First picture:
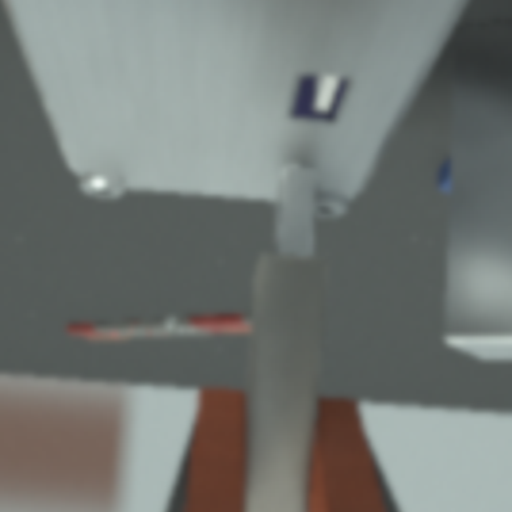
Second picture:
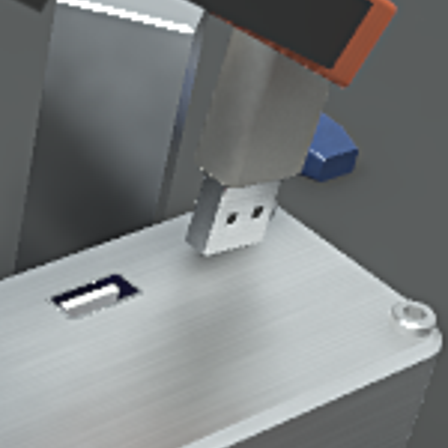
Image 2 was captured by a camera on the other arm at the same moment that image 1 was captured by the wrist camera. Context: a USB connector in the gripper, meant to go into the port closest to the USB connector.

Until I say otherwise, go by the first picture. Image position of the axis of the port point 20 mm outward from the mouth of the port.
[305, 273]
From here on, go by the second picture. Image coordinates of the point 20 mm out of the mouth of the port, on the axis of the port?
[119, 170]
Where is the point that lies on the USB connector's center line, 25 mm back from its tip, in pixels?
[274, 83]
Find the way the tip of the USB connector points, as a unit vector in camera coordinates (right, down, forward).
[-0.20, 0.74, 0.65]
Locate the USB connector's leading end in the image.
[222, 242]
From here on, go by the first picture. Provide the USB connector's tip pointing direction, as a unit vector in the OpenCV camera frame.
[0.08, -1.00, 0.00]
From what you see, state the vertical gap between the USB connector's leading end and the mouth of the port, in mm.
0.8 mm
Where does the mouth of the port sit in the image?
[318, 99]
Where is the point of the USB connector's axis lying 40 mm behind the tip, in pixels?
[274, 472]
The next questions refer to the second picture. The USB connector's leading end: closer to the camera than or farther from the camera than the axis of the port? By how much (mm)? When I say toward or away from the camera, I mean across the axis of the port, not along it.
Farther, 18.5 mm
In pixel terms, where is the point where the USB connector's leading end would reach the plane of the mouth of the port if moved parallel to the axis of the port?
[221, 246]
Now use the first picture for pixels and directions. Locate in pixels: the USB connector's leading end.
[298, 174]
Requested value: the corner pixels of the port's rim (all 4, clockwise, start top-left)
[301, 73], [349, 78], [333, 122], [290, 117]
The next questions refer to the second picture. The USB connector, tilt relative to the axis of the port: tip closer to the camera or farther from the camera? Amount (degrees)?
Closer, 5 degrees
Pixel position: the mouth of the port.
[95, 295]
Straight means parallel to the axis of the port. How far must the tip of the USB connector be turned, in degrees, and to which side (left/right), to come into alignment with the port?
4 degrees, right
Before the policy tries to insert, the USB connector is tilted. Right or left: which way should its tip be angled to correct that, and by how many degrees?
Right, 4 degrees
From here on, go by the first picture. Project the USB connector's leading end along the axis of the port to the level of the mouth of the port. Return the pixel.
[298, 169]
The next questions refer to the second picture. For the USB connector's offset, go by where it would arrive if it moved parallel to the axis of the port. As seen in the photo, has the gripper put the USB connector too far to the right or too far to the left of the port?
It has put it too far to the right.
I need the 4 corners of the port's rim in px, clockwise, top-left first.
[48, 298], [117, 273], [140, 292], [72, 318]
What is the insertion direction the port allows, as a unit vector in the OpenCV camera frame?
[-0.11, 0.70, 0.71]
